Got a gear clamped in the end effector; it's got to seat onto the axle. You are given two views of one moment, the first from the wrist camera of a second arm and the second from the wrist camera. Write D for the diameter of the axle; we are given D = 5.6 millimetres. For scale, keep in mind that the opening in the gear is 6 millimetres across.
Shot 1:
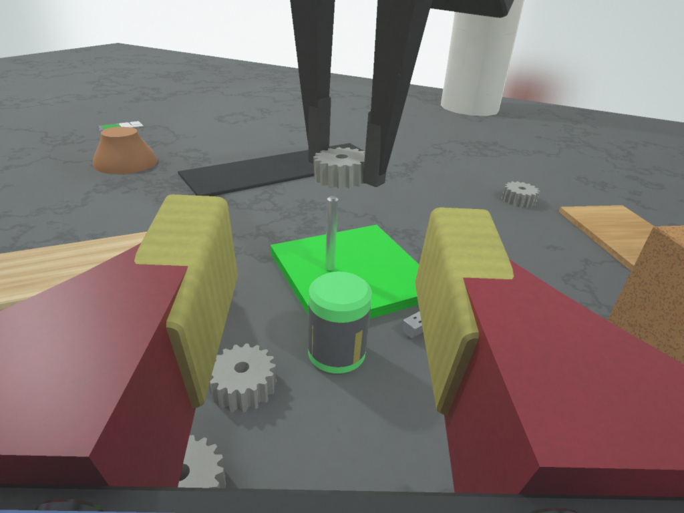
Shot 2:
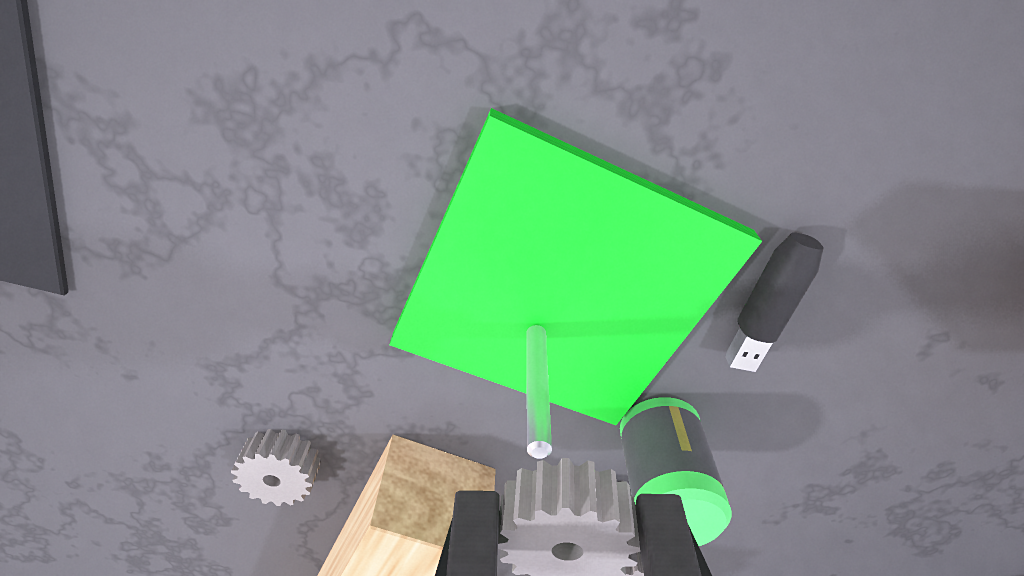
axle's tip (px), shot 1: (332, 197)
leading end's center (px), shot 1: (341, 177)
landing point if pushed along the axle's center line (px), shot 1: (340, 200)
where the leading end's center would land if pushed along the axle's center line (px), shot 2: (563, 453)
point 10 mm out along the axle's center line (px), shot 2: (540, 490)
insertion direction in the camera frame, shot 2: [0.02, -0.55, 0.84]

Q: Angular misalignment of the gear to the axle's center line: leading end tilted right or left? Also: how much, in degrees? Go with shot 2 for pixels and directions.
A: right, 3 degrees

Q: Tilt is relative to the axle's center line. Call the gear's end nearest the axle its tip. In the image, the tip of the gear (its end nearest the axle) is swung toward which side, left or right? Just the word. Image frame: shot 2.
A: right

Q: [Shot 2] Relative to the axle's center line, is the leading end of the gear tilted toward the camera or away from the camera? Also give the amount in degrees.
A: toward, 1 degree
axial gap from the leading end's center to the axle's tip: 12 mm
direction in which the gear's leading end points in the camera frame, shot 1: [0.00, 0.85, 0.53]
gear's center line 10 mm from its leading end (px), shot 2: (567, 546)
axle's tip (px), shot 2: (539, 453)
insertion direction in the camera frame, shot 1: [-0.06, 0.84, 0.54]
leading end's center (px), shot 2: (567, 501)
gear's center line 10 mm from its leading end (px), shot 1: (341, 158)
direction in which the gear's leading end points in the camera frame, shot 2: [0.07, -0.57, 0.82]
